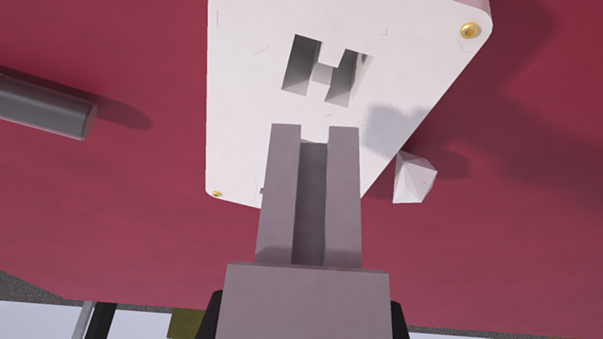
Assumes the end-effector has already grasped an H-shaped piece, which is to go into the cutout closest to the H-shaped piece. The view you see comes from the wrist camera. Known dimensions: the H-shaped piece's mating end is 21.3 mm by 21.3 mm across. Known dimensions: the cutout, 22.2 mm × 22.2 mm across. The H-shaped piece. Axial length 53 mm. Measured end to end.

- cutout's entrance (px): (324, 74)
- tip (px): (313, 148)
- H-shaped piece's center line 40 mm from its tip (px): (305, 301)
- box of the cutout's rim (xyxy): [280, 36, 374, 106]
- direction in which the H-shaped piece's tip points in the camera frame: [0.06, -0.85, 0.52]
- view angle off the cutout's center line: 44 degrees
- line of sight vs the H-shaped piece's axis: 55 degrees
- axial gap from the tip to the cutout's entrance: 2.4 cm
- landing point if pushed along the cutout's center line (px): (324, 84)
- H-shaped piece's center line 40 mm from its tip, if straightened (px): (287, 299)
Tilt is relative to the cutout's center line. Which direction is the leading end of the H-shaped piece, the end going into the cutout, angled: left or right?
left
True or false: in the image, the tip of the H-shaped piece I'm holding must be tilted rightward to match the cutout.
True
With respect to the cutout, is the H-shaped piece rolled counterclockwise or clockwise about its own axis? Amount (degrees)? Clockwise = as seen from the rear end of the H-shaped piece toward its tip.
counterclockwise, 12 degrees
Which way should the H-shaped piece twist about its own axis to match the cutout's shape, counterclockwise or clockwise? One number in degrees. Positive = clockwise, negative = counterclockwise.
12
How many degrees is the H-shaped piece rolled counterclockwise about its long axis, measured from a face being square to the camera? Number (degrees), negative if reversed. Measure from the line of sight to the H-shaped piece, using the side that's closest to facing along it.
0
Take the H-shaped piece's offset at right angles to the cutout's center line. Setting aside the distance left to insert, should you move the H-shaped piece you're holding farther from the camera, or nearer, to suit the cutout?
Nearer
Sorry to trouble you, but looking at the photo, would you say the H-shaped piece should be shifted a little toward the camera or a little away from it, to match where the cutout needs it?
toward
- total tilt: 6 degrees
